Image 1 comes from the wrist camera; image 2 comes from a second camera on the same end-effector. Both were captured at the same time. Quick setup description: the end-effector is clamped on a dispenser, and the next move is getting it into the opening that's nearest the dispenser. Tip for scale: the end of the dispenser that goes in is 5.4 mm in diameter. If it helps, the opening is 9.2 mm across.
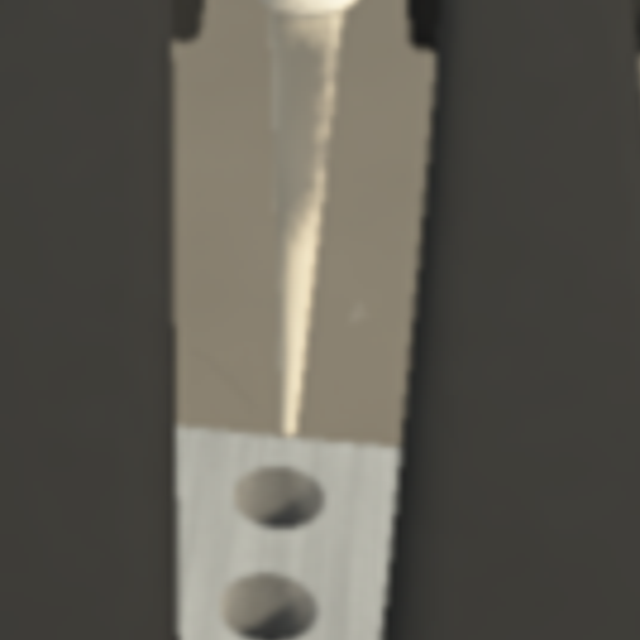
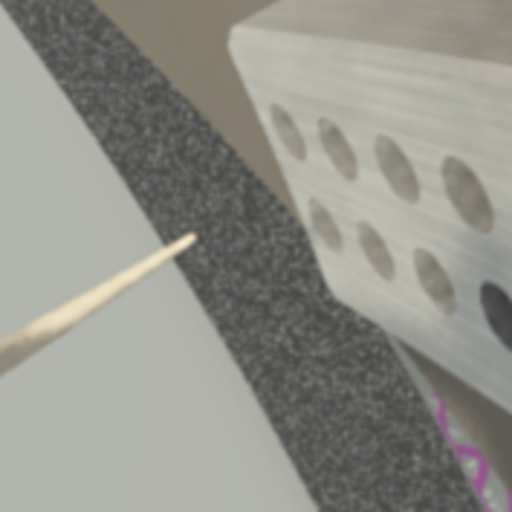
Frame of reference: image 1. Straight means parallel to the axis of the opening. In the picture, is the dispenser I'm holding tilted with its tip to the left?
No
